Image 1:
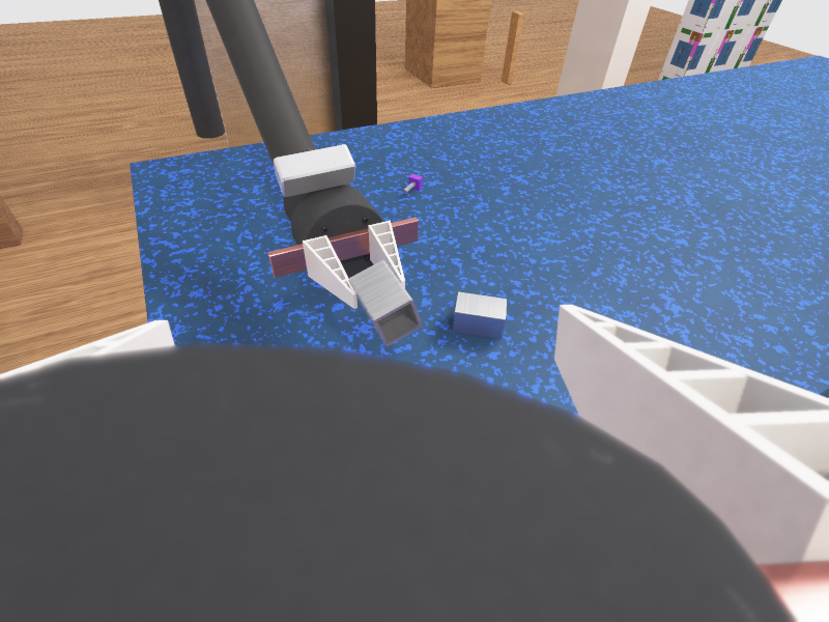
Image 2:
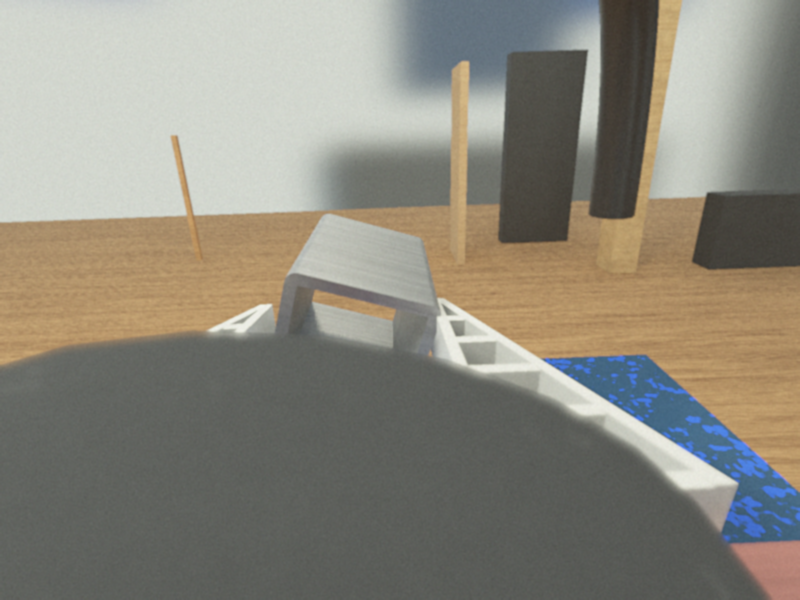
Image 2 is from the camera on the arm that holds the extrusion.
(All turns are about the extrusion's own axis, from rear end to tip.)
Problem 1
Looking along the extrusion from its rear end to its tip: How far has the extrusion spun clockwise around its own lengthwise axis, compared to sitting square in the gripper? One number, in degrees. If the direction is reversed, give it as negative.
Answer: 17

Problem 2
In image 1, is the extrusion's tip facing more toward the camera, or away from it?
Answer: Toward

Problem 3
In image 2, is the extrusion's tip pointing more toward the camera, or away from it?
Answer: Away
